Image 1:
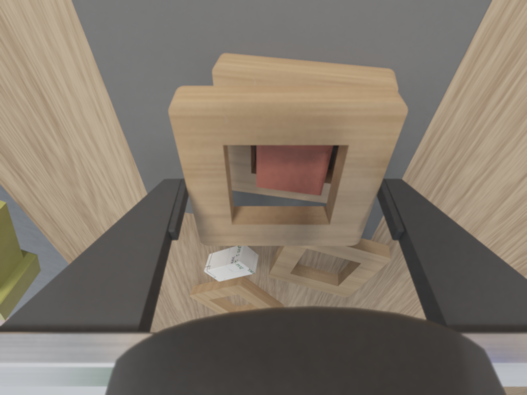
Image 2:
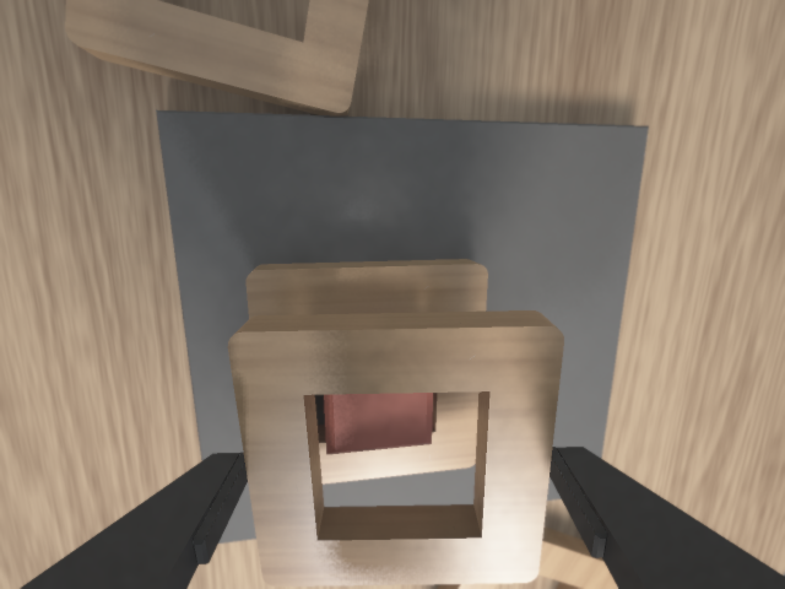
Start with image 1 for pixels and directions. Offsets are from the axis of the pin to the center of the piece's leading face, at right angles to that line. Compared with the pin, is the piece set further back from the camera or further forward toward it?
Further forward

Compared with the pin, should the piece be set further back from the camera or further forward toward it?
Further back

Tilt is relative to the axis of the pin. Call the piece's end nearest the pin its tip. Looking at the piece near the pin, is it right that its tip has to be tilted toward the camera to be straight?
Yes

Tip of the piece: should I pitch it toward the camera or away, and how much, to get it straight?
Toward, 3.4°

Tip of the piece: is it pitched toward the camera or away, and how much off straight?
Away, 3.4°

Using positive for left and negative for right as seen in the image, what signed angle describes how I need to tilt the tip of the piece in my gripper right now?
-9.2°

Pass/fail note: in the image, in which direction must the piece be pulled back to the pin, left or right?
Right
